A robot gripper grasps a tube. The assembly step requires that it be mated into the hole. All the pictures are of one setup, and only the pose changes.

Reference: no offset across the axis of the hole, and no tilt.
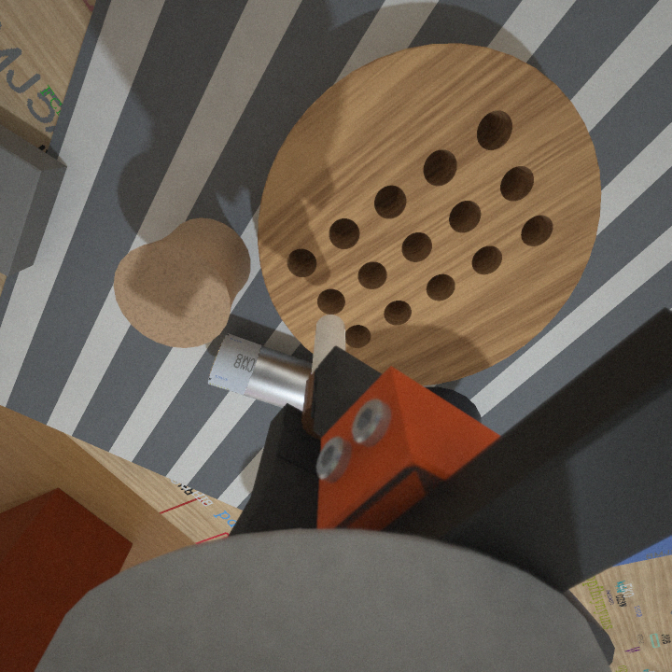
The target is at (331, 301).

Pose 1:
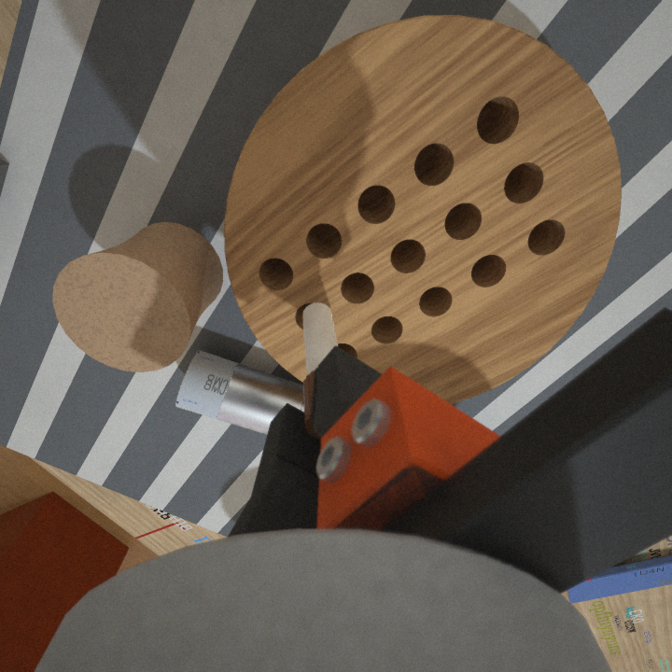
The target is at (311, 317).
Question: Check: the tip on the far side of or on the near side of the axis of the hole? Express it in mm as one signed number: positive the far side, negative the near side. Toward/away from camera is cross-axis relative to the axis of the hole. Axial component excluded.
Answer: -2.9

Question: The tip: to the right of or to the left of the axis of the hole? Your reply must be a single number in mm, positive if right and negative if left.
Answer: +2.0
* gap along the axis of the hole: 2.2 mm

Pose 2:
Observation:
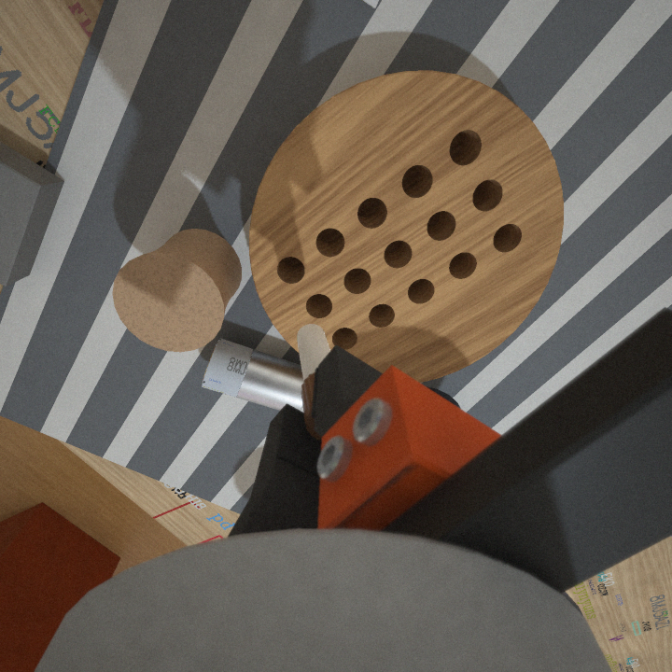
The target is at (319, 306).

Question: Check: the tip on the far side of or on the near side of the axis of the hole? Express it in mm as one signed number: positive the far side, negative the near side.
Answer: -1.4

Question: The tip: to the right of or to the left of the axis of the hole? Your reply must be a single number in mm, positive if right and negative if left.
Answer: -3.0
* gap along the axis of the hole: 30.0 mm

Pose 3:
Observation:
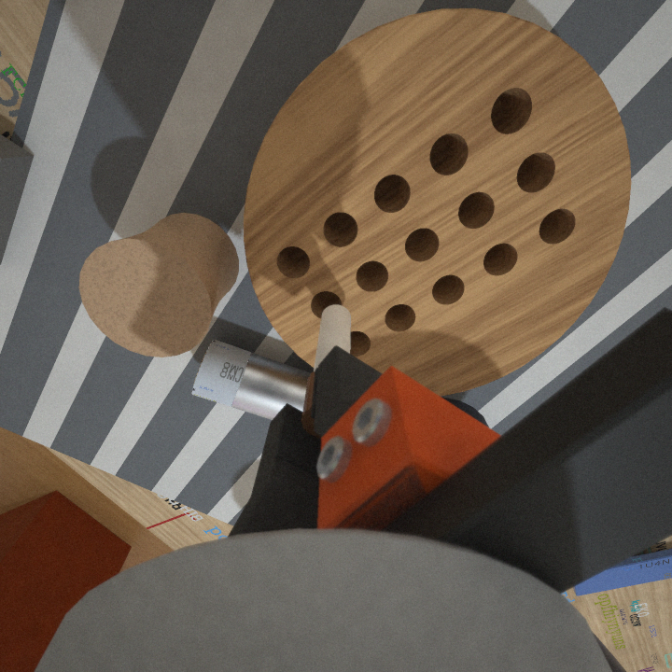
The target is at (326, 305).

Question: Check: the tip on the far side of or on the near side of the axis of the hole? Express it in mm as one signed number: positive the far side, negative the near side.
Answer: +0.7

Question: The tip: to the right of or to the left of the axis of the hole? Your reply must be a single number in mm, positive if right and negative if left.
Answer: +3.8
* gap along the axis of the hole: 6.9 mm

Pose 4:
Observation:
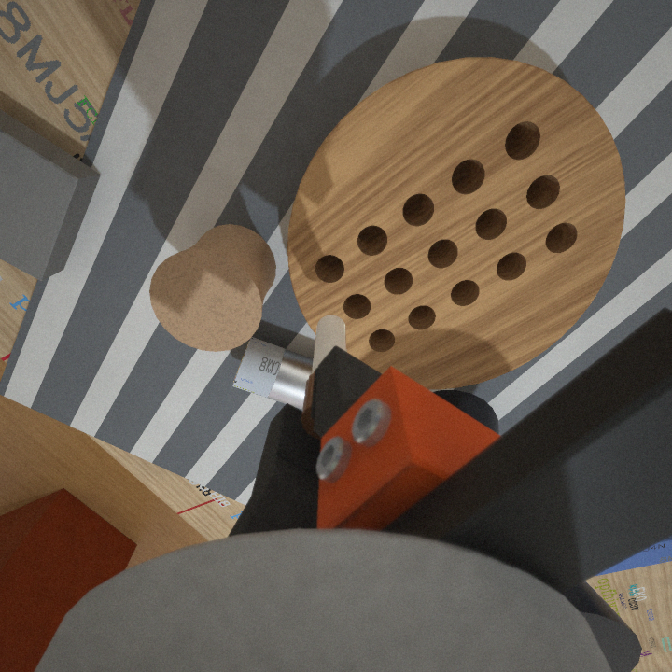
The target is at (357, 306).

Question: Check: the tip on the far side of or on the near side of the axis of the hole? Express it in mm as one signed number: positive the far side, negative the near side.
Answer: -3.2

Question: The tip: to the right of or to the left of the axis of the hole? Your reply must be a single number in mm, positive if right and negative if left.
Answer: -10.3
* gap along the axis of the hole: 23.5 mm
